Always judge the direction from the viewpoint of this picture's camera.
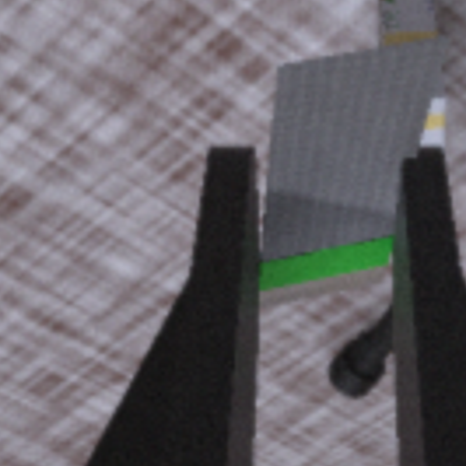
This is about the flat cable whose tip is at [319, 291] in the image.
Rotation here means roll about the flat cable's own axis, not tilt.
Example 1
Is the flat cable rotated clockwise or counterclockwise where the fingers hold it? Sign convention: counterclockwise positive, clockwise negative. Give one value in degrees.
15

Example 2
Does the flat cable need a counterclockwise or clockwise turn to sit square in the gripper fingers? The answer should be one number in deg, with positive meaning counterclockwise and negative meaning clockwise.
-15
